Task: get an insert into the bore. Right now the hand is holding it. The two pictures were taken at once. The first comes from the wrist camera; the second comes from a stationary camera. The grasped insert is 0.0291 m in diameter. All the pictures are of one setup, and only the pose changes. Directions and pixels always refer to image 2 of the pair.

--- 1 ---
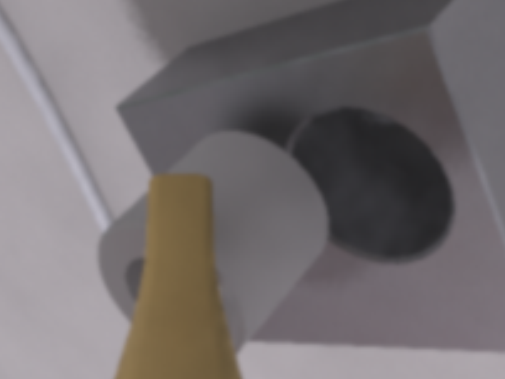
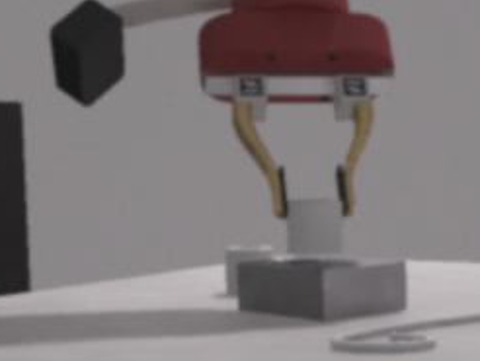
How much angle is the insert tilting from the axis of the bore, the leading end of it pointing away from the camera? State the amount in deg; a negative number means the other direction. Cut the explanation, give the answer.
0.0
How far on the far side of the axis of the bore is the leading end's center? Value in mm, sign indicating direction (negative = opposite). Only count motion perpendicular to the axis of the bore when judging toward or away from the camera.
-16.1
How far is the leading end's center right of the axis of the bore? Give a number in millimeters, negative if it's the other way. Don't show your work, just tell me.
10.1
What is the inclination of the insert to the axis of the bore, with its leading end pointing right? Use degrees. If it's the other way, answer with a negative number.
0.0
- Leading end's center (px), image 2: (315, 252)
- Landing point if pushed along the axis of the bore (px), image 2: (315, 263)

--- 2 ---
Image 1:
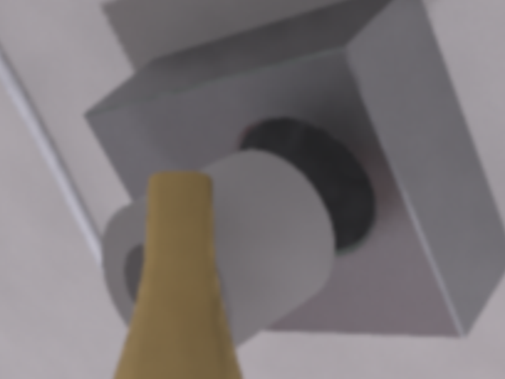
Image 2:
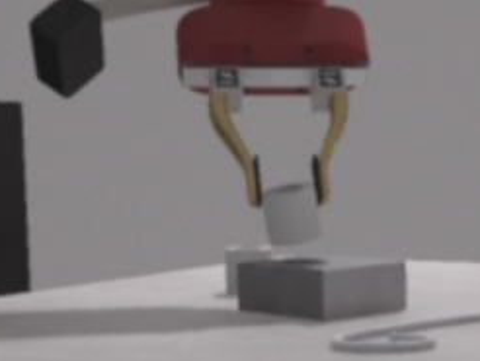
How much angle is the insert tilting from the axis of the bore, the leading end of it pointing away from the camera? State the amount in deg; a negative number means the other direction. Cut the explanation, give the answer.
10.5
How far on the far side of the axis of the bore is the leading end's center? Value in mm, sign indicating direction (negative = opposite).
0.1
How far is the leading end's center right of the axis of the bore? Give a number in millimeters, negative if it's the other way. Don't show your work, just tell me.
0.0
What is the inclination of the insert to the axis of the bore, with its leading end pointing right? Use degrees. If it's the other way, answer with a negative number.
9.2
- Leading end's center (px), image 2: (296, 238)
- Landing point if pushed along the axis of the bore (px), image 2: (296, 261)

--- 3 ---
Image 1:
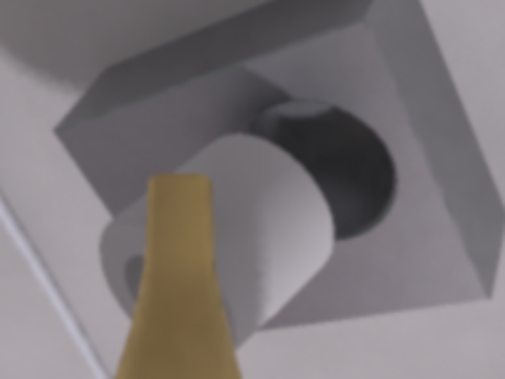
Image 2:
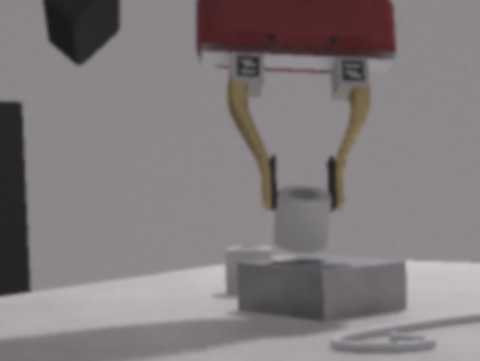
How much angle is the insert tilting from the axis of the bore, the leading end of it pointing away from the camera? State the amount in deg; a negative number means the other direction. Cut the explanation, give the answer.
18.0
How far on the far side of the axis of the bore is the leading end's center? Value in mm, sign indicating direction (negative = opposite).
-5.4
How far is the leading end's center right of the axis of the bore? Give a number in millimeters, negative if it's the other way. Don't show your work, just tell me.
2.3
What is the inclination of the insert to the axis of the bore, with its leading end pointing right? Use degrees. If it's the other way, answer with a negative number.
-4.8
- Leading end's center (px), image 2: (300, 242)
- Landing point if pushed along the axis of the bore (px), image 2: (301, 261)
